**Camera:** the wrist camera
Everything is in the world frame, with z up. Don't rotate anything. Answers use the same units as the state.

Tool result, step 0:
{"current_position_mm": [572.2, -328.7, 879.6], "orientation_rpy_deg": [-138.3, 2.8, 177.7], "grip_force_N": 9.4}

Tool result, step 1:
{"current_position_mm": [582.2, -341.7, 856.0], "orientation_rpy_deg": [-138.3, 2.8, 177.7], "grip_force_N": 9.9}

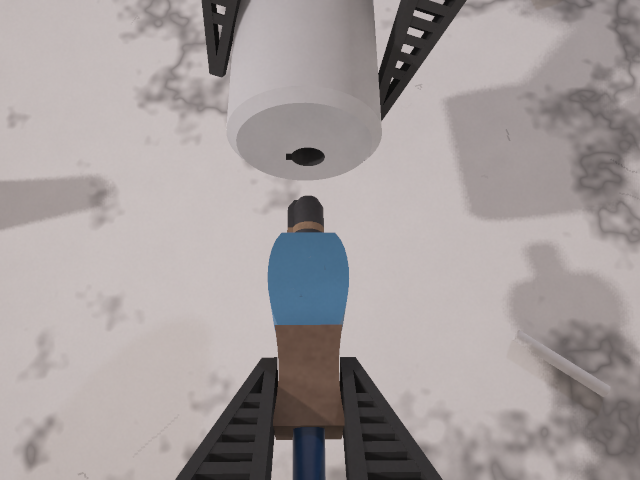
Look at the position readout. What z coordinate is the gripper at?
856.0 mm
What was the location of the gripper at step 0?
[572.2, -328.7, 879.6]
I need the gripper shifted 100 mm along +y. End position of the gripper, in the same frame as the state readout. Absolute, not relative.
[582.2, -241.7, 856.0]
